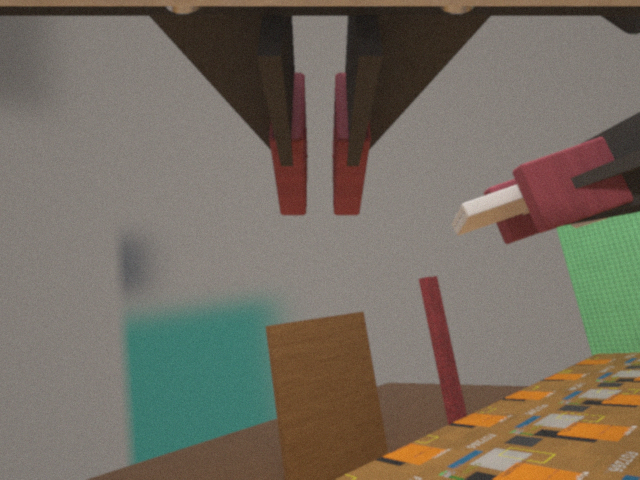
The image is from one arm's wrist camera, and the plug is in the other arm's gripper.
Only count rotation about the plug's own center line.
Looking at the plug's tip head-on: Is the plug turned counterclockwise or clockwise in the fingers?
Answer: counterclockwise
